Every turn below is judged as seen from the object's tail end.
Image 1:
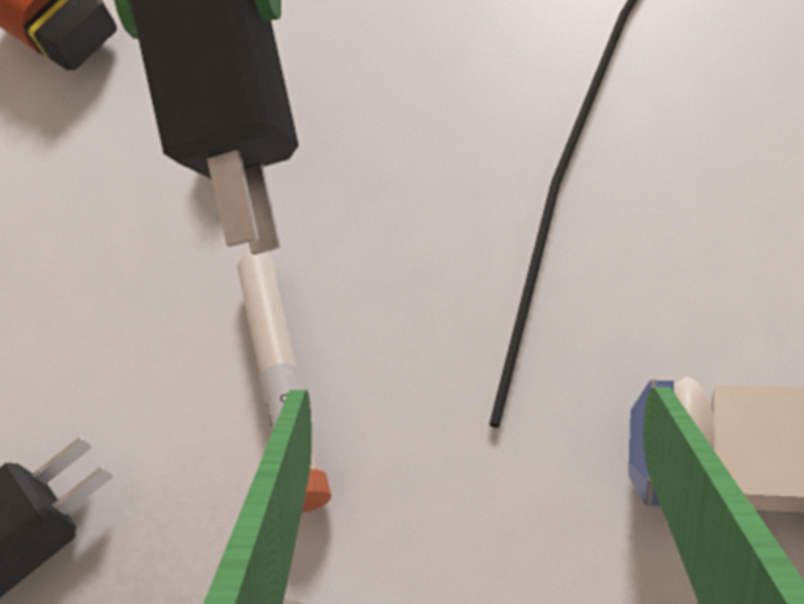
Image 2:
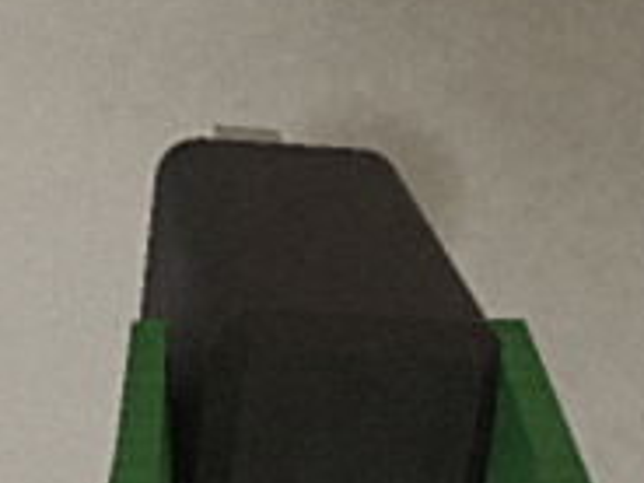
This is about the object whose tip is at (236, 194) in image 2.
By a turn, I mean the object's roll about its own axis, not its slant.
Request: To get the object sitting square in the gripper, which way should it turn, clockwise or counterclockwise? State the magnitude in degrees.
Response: counterclockwise, 6.9 degrees

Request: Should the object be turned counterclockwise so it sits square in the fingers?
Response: yes
